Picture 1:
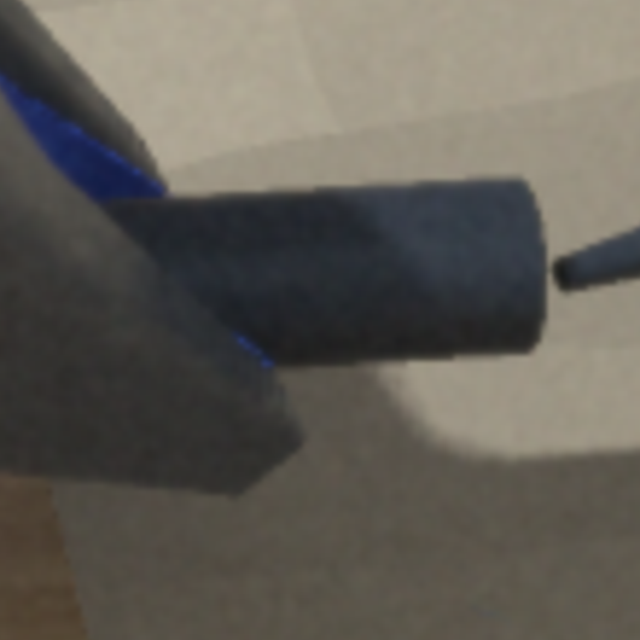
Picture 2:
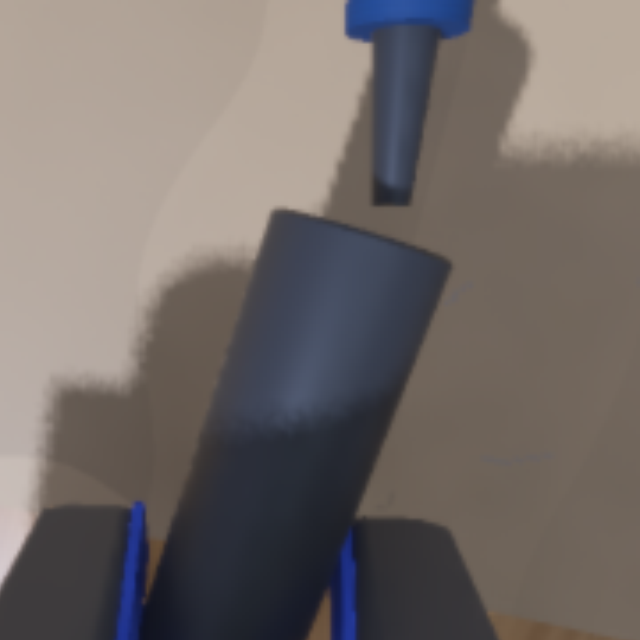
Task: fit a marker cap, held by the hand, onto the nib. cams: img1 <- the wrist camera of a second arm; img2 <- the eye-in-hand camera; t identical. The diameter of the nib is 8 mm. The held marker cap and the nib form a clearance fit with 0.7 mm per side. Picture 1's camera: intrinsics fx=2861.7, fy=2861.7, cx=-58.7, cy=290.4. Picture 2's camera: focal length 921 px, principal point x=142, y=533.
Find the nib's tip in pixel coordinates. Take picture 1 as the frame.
x=559, y=276
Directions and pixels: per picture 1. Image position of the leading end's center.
x=526, y=265
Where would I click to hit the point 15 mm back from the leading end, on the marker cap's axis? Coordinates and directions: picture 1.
x=301, y=278
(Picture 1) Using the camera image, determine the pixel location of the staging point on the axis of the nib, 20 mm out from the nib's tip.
x=283, y=359
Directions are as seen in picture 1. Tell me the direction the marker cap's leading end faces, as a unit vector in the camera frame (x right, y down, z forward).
[1.00, -0.06, 0.04]
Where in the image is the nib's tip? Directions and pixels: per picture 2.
x=390, y=205
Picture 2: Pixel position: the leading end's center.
x=362, y=233
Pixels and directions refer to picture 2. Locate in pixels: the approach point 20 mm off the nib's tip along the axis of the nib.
x=363, y=512
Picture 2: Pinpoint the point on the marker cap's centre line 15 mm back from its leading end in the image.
x=284, y=455
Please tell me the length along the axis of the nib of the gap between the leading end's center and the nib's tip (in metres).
0.002 m
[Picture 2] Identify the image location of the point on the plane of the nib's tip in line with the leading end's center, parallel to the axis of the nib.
x=364, y=205
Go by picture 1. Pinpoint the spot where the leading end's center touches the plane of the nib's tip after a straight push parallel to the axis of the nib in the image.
x=548, y=258
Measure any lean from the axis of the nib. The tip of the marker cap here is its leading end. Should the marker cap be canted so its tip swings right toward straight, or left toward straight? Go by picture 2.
Left
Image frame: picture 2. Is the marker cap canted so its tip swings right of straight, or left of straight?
Right
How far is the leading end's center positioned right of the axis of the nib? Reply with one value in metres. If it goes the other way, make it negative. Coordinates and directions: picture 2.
-0.002
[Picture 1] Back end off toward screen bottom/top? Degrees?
Toward screen top, 13.0°
